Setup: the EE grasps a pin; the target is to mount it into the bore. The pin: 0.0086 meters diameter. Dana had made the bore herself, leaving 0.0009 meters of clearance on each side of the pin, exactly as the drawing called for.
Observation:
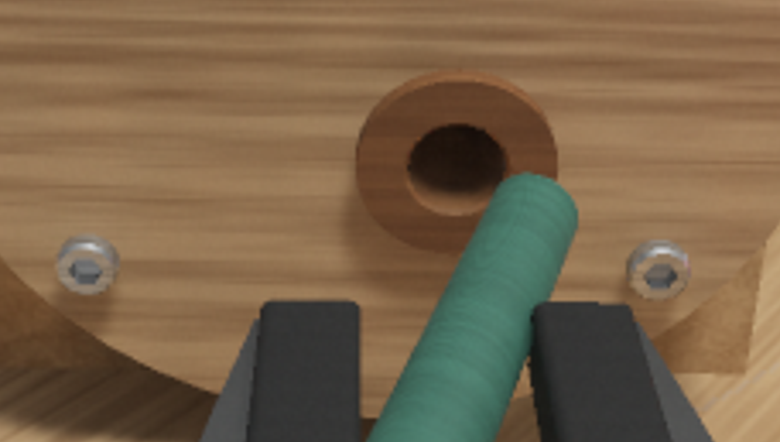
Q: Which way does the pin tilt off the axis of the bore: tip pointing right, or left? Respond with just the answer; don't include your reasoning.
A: Right

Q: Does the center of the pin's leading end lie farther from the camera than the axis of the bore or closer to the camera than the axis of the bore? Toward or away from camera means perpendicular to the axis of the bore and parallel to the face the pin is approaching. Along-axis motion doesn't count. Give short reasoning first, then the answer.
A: Tip at (534, 212), bore at (457, 170)
Gap along the axis ≈ 11.6 mm
Pushed straight in, it lands at (520, 149)
Its miss has a component of 10.4 px closer to the camera
Scale that way ≈ 8.15 px/mm
Offset = 10.4 / 8.15 = 1.3 mm
So: Closer

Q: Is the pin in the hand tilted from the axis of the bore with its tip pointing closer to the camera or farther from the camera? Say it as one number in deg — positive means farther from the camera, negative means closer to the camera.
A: 4

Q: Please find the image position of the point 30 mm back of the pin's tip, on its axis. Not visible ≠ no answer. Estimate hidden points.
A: (440, 422)

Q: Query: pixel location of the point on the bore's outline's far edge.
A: (464, 211)

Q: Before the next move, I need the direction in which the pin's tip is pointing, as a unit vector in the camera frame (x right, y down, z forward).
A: [0.36, -0.35, 0.86]

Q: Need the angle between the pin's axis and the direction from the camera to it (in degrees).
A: 35°

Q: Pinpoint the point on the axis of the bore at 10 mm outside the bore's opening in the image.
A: (464, 225)

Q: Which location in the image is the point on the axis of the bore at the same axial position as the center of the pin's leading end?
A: (465, 234)
